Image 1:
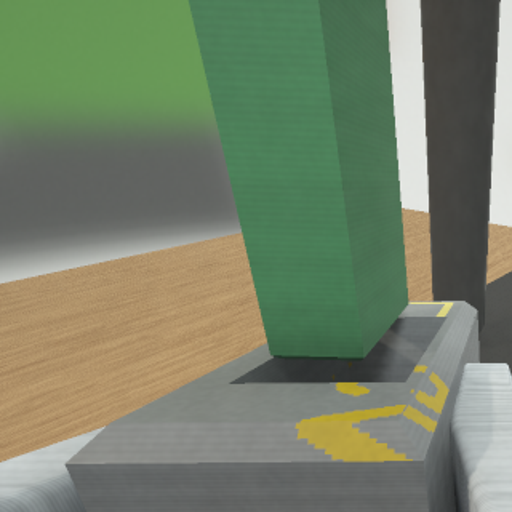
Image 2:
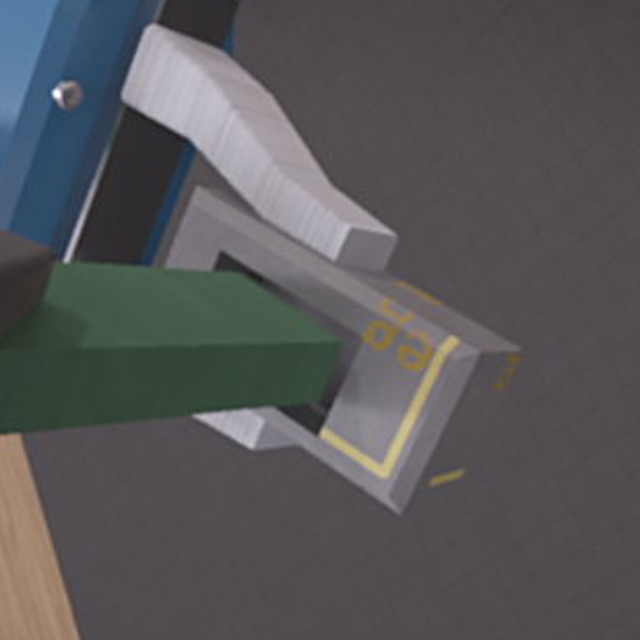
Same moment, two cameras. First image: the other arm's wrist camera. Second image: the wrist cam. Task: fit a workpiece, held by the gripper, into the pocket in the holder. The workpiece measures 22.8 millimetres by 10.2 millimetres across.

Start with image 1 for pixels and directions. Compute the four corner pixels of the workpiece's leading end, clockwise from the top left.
(280, 358), (346, 307), (404, 309), (361, 360)

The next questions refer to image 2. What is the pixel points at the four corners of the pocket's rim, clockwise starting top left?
(220, 249), (364, 337), (318, 438), (181, 344)

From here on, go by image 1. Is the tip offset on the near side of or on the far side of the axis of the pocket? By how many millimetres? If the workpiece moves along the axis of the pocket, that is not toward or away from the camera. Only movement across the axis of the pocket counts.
Far side, 3.0 mm

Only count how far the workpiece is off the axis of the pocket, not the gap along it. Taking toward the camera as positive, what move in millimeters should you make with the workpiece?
3.0 mm

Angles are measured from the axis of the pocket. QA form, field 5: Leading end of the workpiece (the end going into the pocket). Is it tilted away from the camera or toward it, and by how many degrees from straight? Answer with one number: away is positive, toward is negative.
5°

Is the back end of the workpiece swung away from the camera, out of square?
No

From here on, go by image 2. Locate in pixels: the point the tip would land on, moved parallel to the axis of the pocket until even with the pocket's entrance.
(284, 335)

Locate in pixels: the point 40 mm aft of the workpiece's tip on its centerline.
(66, 338)

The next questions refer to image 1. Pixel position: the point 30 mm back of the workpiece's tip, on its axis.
(314, 48)

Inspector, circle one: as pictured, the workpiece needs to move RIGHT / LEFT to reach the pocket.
Right

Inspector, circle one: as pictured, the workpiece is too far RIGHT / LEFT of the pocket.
Left

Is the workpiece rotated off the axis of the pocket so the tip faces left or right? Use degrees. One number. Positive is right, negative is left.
-1

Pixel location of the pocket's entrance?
(365, 341)

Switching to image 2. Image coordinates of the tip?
(280, 335)

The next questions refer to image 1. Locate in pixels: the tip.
(352, 329)

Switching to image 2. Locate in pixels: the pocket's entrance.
(268, 341)

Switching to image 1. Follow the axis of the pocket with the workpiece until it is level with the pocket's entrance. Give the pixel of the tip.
(353, 337)
